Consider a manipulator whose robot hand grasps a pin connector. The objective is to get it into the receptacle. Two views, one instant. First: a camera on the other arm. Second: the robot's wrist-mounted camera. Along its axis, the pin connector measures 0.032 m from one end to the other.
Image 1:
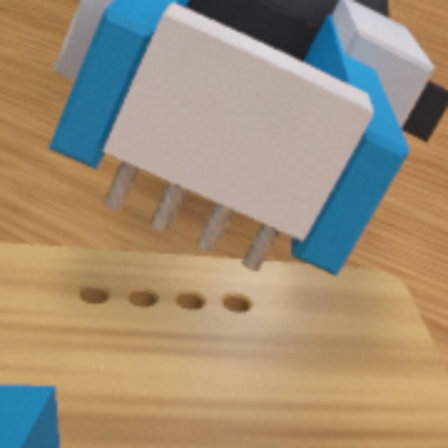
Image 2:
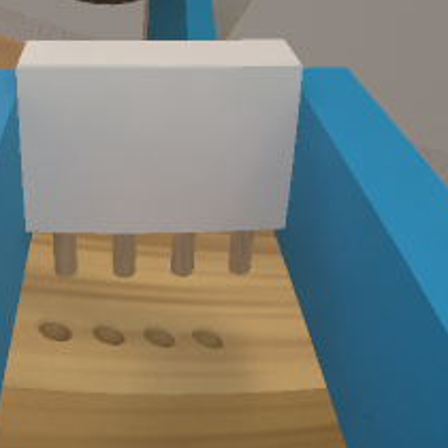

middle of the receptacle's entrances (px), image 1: (166, 298)
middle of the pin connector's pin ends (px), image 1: (182, 235)
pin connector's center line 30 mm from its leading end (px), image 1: (264, 68)
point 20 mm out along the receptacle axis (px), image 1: (183, 193)
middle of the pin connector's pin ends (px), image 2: (153, 270)
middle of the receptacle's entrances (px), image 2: (135, 334)
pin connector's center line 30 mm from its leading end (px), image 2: (158, 70)
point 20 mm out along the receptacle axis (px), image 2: (174, 220)
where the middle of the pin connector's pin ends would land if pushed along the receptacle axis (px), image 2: (130, 337)
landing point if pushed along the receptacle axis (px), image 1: (171, 296)
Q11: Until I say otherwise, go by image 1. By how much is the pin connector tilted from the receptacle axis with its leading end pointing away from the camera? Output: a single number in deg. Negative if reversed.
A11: -6
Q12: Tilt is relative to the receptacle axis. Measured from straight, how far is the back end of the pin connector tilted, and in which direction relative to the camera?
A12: 6°, away from the camera
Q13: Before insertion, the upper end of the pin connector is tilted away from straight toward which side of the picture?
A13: Right
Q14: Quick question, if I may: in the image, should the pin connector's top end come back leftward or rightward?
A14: It should come back 15° leftward.
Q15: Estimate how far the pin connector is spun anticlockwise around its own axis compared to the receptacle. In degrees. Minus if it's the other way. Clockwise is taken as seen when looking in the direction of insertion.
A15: -13
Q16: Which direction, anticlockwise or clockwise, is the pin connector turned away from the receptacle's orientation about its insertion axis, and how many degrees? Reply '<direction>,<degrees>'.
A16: clockwise,13
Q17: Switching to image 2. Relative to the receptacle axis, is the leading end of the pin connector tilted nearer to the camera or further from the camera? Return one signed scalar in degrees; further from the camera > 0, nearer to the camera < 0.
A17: 10
